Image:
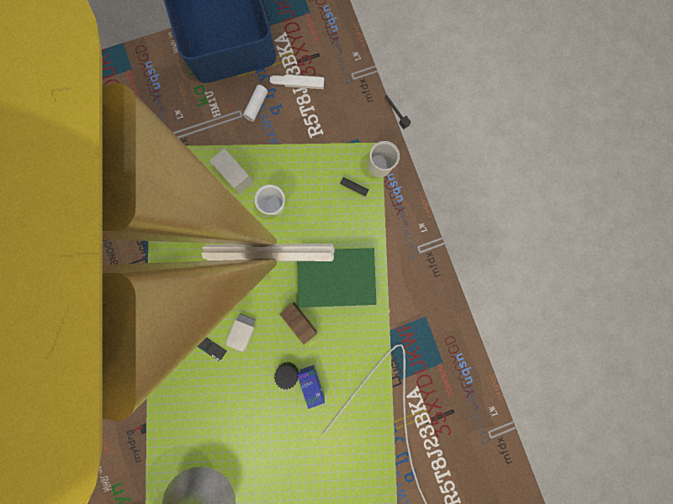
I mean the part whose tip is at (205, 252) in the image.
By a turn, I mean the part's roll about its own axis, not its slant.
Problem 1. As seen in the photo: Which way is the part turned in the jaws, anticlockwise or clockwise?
anticlockwise
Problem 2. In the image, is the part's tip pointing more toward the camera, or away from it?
away
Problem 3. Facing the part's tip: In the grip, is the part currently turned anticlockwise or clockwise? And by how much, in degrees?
clockwise, 26°
